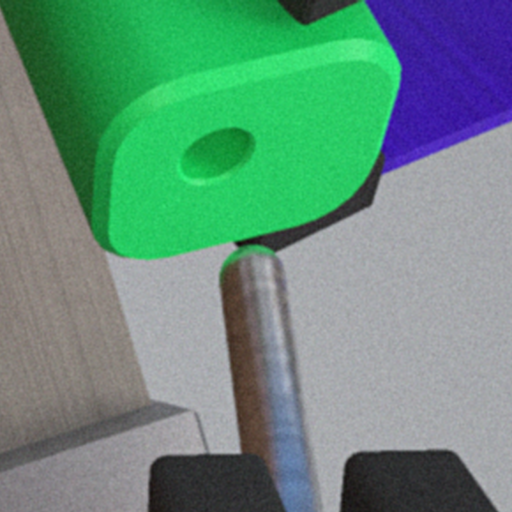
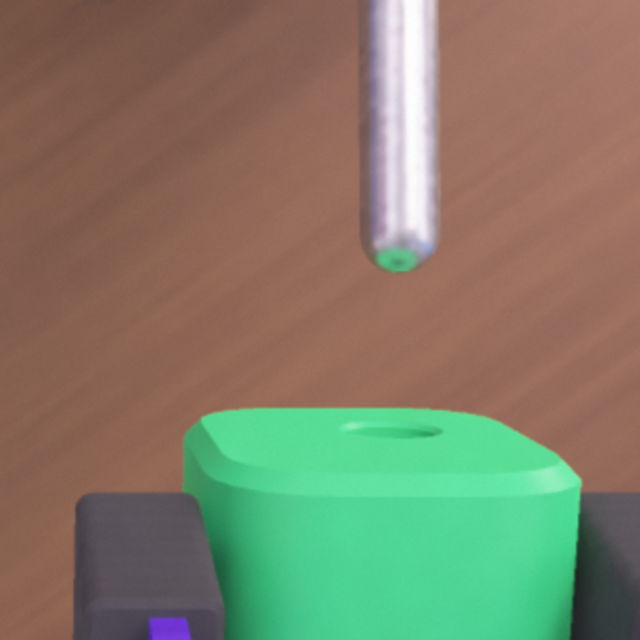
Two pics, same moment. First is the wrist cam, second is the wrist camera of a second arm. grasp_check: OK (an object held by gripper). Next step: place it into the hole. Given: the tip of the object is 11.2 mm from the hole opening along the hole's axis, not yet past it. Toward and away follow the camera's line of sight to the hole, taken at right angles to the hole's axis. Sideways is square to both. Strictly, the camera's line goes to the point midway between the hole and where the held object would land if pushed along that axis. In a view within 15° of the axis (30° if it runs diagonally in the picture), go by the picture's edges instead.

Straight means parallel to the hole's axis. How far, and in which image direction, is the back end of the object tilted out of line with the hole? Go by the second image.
3° to the left
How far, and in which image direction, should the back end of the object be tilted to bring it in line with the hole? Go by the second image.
3° to the right
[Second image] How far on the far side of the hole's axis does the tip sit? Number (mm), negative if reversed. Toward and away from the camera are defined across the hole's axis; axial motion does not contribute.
1.4
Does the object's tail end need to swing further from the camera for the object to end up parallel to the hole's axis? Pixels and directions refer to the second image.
no
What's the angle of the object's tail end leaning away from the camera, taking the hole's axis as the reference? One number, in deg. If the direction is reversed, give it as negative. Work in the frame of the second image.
14
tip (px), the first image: (248, 252)
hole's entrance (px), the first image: (216, 157)
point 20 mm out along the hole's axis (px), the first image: (301, 333)
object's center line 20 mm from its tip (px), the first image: (277, 453)
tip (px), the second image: (400, 272)
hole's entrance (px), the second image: (390, 429)
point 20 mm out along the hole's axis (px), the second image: (403, 147)
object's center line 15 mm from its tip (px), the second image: (398, 66)
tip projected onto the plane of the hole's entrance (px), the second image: (392, 426)
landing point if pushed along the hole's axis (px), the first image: (203, 157)
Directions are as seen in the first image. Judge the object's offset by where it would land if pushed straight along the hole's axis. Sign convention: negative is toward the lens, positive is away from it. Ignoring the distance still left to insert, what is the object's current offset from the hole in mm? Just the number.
-0.9
